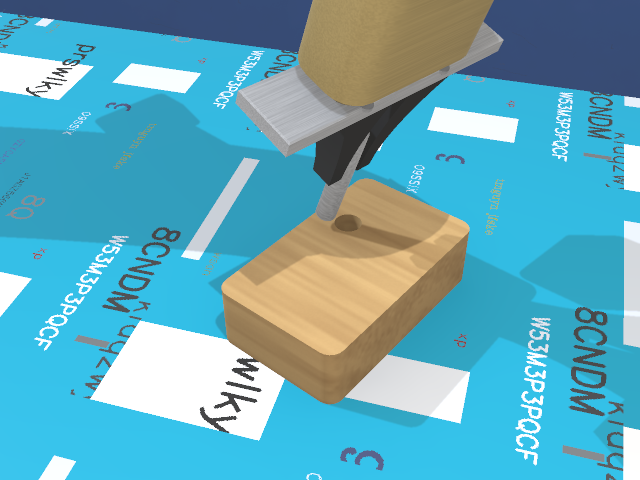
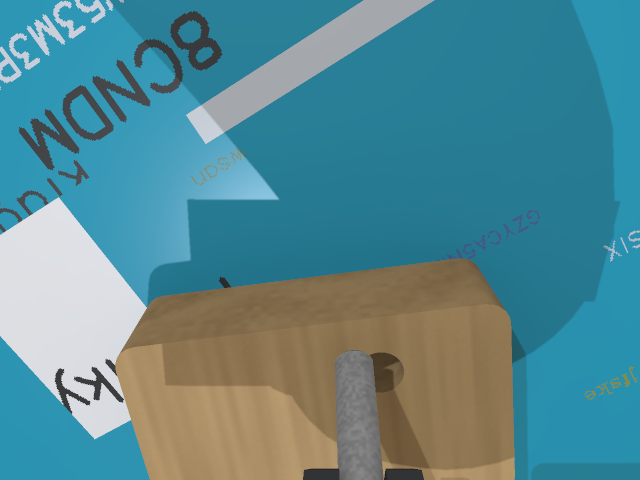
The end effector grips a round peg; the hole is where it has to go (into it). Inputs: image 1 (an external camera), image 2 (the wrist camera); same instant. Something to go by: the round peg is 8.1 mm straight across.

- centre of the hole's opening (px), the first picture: (348, 222)
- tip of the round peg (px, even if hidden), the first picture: (325, 214)
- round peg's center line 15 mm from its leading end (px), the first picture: (334, 190)
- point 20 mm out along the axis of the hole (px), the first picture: (349, 181)
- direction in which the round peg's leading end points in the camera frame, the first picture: [-0.23, 0.56, 0.79]
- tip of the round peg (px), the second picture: (353, 359)
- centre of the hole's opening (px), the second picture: (380, 372)
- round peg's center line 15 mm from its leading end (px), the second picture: (357, 421)
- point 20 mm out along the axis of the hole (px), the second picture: (390, 432)
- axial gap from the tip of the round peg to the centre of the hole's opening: 0.42 cm
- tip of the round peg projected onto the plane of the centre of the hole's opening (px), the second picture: (352, 348)
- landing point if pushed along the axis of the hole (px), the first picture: (325, 222)
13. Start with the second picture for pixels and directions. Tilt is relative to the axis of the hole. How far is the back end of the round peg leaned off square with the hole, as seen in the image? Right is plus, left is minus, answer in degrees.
-2°
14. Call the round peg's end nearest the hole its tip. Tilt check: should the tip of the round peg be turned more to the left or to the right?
left
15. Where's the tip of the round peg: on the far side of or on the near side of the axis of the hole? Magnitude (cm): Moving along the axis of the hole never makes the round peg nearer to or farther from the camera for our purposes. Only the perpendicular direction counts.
near side, 0.70 cm
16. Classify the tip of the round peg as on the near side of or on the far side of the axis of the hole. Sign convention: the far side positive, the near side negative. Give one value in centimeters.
-0.70
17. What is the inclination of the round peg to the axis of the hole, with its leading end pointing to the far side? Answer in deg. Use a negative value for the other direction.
-19
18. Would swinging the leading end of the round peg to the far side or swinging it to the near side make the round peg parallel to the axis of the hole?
far side
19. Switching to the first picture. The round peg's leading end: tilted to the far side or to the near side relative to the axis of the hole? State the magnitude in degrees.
far side, 14°
